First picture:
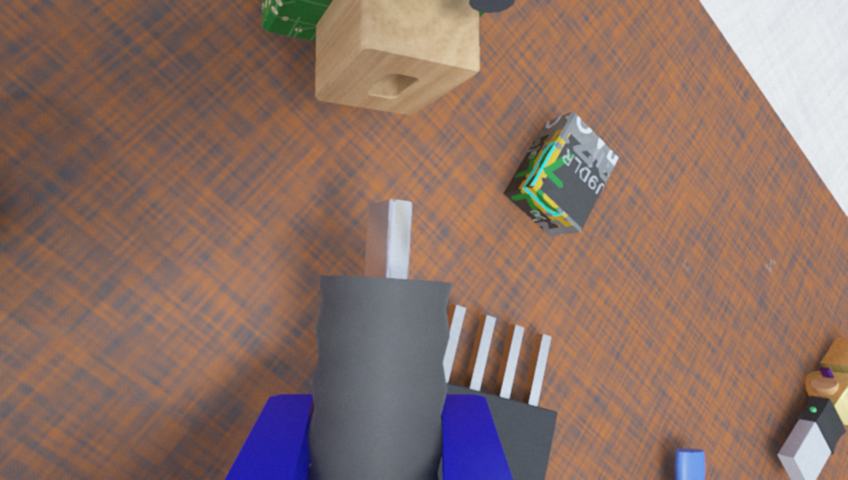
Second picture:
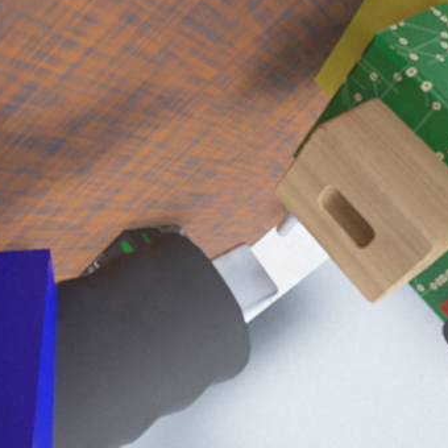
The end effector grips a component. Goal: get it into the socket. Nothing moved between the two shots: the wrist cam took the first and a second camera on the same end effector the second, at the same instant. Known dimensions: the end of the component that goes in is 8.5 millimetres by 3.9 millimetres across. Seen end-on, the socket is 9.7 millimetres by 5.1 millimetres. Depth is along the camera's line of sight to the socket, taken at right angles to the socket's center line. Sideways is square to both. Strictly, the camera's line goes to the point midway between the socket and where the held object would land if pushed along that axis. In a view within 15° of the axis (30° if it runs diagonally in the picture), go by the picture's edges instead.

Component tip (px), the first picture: [390, 203]
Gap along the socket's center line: 18.8 mm
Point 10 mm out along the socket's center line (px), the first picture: [392, 148]

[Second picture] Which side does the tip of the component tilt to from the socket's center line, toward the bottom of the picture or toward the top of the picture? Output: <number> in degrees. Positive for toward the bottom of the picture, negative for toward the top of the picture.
2.0

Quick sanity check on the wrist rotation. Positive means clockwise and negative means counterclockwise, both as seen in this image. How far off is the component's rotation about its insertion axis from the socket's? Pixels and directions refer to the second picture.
3.5°

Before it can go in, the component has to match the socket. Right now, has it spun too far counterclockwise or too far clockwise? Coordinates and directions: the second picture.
clockwise

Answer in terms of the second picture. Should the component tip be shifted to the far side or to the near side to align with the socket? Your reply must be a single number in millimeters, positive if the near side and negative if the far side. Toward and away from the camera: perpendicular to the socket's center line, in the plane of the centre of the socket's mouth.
-0.3
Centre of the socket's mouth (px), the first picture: [392, 86]
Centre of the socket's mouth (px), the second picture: [345, 217]
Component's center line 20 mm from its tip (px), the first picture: [382, 333]
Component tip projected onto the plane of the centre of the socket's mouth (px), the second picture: [346, 215]
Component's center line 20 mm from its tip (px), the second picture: [141, 334]
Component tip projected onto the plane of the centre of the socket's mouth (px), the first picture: [390, 86]

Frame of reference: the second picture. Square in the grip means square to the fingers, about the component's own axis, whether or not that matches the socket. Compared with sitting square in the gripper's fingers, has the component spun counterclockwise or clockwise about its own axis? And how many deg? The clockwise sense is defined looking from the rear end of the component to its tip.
30.8° clockwise

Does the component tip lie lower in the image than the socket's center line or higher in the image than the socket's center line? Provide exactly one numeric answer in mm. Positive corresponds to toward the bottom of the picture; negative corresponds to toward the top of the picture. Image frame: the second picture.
-0.1

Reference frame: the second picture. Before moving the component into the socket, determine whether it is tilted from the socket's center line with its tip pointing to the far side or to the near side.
Far side

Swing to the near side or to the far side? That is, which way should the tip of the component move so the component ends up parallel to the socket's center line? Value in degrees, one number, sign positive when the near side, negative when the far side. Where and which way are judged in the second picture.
2.7
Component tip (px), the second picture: [256, 271]
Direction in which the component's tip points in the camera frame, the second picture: [0.82, -0.30, 0.50]
